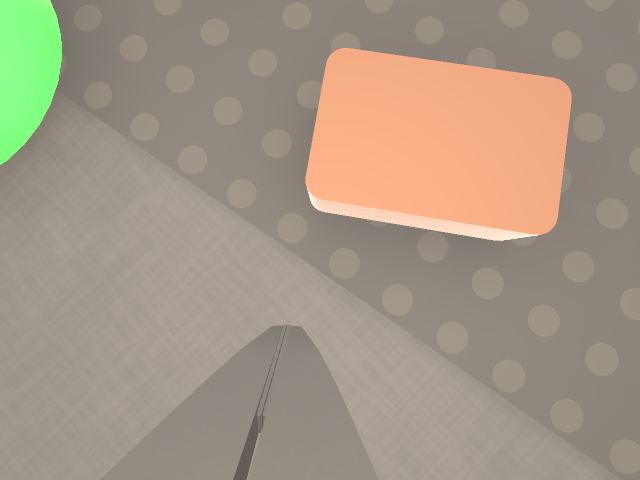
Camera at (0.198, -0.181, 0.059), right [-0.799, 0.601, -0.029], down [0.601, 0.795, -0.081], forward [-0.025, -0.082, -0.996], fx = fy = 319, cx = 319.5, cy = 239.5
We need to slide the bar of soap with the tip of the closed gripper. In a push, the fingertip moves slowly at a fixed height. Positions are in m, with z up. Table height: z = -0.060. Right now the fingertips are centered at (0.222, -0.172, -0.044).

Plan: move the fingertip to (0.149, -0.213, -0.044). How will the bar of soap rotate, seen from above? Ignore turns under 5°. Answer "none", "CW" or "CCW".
CW

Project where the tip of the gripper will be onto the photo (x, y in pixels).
(389, 99)

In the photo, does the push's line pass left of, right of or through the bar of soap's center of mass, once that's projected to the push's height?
Left of it

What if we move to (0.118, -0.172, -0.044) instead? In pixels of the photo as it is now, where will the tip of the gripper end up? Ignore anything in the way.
(540, 138)

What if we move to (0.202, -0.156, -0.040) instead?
(368, 336)

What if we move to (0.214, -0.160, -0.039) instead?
(328, 350)
